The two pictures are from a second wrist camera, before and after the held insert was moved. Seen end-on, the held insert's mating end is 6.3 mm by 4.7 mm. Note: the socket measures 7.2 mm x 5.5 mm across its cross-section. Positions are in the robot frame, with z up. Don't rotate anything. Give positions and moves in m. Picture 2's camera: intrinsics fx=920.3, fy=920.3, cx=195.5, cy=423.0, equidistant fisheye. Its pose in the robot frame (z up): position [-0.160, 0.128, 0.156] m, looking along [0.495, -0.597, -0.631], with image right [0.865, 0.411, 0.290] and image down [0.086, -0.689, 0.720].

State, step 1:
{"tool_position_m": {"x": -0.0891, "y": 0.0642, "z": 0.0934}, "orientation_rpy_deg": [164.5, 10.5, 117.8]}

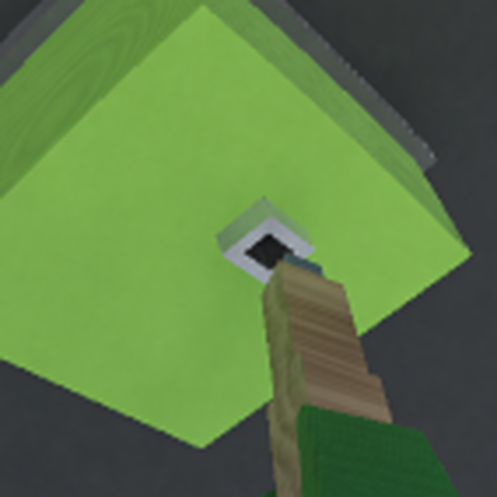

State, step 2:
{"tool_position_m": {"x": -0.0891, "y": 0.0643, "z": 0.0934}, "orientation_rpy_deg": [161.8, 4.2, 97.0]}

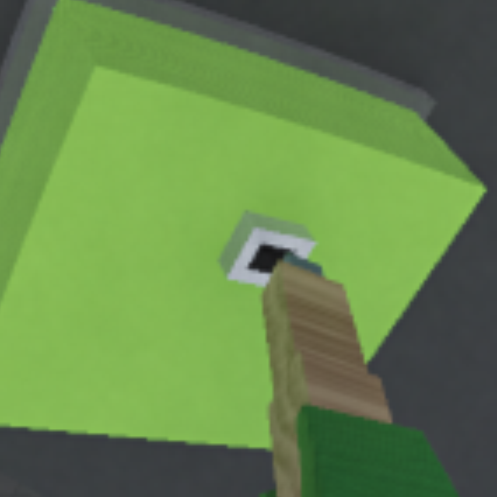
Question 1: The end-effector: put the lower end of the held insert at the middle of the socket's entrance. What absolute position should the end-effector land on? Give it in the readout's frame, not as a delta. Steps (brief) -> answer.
Now at {"x": -0.0891, "y": 0.0643, "z": 0.0934}
Move by {"x": -0.0005, "y": -0.0035, "z": -0.0069}
x: -0.0891 - 0.0005 = -0.0896
y: 0.0643 - 0.0035 = 0.0608
z: 0.0934 - 0.0069 = 0.0865
Answer: {"x": -0.0896, "y": 0.0608, "z": 0.0865}
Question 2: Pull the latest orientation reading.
[161.8, 4.2, 97.0]
